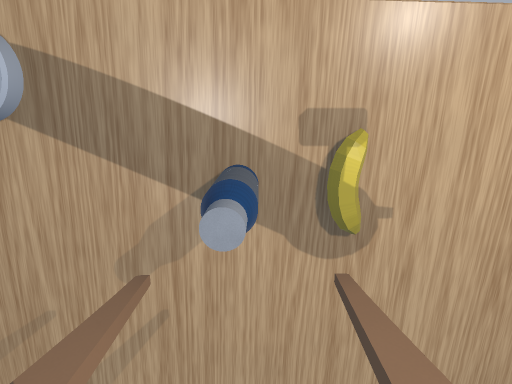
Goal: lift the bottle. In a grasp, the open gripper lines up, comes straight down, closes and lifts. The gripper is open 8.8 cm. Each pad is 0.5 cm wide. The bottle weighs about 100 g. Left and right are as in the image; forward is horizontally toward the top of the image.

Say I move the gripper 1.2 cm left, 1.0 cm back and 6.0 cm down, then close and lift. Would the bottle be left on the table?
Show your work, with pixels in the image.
Open fingertips: [167, 245] and [294, 244]
Their height above the table: 10.1 cm
Way in: clear.
Between the pads: nothing. They close 0.3 cm to the side of it.
Answer: Yes.

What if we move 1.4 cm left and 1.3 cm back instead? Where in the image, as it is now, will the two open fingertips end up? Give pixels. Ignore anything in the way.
[124, 302] and [303, 300]

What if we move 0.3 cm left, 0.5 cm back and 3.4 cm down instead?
[166, 255] and [313, 254]
